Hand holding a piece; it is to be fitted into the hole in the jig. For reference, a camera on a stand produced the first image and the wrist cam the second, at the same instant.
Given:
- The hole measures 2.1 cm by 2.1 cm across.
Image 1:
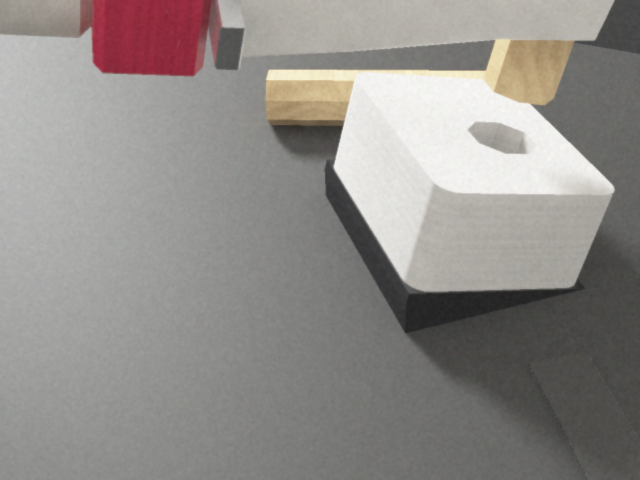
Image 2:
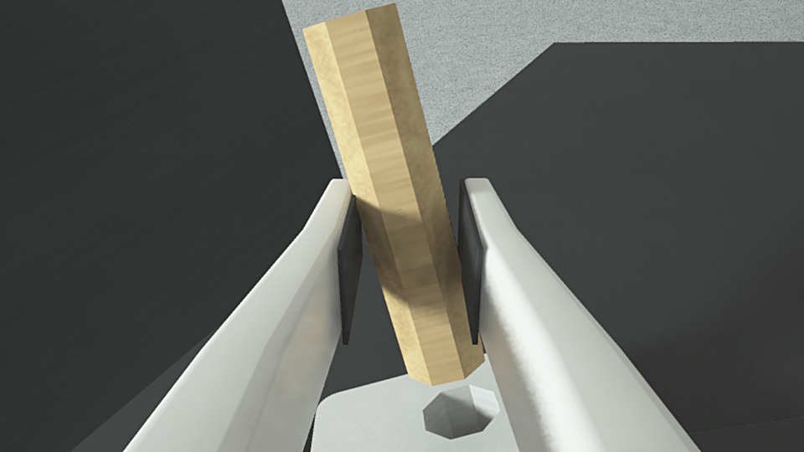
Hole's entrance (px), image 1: [502, 137]
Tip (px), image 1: [518, 88]
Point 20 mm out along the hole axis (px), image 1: [521, 79]
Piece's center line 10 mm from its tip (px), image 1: [528, 58]
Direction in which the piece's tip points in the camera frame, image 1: [-0.20, 0.83, 0.53]
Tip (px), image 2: [446, 360]
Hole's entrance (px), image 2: [460, 410]
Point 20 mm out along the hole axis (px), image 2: [443, 350]
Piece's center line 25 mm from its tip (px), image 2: [423, 278]
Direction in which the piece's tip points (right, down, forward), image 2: [0.26, 0.91, 0.32]
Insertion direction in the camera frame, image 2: [0.26, 0.91, 0.32]
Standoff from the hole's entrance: 16.8 mm
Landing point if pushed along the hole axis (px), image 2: [460, 410]
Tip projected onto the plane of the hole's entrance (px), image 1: [502, 137]
